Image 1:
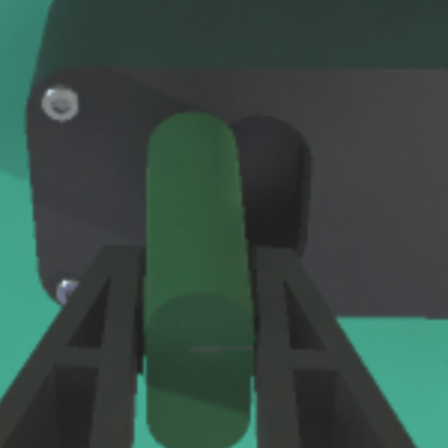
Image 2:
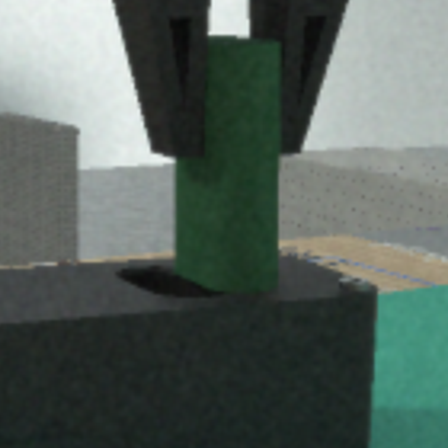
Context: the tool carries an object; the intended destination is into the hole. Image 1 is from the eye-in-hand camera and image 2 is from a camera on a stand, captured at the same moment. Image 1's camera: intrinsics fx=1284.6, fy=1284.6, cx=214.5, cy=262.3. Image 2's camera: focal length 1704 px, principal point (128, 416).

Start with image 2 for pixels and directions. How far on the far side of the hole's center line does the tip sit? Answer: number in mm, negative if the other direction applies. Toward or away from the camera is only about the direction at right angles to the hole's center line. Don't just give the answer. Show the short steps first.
Image 2: tip at (225, 278), hole at (173, 281)
Image 1: tip at (191, 189), hole at (255, 202)
Let g be the gap along the axis, d the offset away from image 2's camera, and s the offset to the right in image 2
s ≈ 9.6 mm
In image 2 it looks 0.7 mm out along the axis: 0.98 g + 0.2 d = 0.7
In image 1 it looks -2.4 mm out along the axis: 0.55 g + 0.73 d - 0.42 s = -2.4
Solving: g = 0.3 mm, d = 2.0 mm
So: +2.0
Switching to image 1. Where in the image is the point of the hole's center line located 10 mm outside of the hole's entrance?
(256, 239)
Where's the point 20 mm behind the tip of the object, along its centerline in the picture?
(194, 268)
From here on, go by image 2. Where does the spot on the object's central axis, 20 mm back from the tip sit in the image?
(225, 169)
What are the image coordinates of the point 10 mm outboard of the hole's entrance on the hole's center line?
(174, 227)
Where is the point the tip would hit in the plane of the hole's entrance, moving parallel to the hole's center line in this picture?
(225, 280)
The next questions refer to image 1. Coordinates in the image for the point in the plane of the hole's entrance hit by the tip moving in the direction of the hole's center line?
(191, 188)
